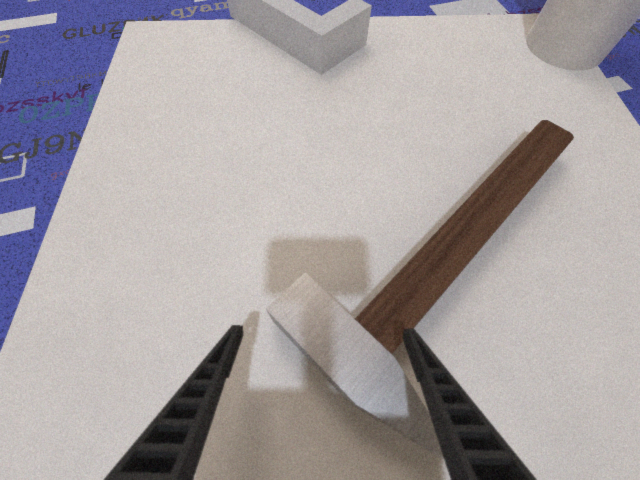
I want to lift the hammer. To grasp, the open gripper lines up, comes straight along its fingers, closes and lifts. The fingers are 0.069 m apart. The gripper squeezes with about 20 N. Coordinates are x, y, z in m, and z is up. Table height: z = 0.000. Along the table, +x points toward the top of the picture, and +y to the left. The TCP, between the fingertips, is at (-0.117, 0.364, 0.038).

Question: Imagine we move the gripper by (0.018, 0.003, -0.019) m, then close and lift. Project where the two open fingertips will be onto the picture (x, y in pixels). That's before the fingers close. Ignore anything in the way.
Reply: (249, 300) and (384, 303)

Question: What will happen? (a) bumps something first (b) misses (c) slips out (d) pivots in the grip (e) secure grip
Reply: a

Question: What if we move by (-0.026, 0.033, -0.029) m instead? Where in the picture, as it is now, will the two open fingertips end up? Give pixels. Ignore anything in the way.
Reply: (179, 399) and (324, 402)

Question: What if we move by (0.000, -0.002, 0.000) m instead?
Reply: (248, 329) and (408, 333)

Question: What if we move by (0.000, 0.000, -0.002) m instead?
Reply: (244, 331) and (401, 335)

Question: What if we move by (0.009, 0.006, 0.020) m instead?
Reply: (219, 295) and (397, 299)

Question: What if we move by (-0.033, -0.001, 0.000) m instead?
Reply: (236, 416) and (415, 420)
